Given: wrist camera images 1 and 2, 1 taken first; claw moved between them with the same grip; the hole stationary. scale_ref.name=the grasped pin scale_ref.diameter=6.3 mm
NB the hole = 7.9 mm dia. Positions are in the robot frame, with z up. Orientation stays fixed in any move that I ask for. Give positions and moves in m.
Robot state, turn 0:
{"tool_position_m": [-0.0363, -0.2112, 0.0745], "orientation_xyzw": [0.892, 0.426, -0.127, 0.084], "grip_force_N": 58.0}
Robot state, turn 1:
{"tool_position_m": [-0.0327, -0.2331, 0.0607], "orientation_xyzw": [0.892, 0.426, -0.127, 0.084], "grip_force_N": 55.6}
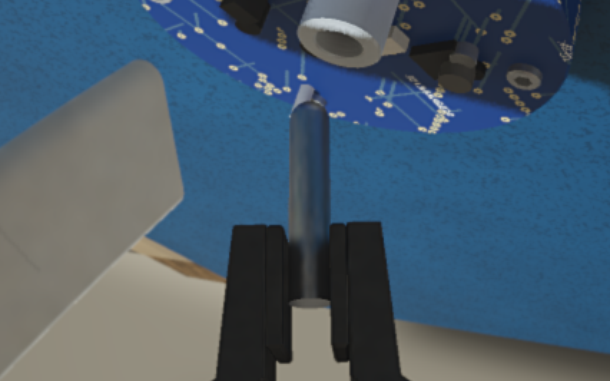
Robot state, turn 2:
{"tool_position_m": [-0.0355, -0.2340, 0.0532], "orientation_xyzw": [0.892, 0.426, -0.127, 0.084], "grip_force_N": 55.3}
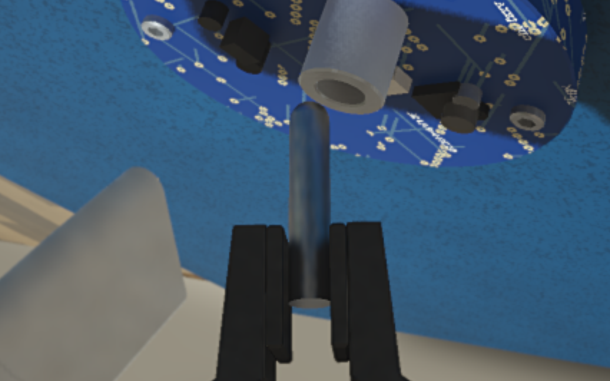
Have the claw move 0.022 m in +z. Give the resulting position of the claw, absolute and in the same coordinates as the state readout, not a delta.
[-0.0355, -0.2340, 0.0752]
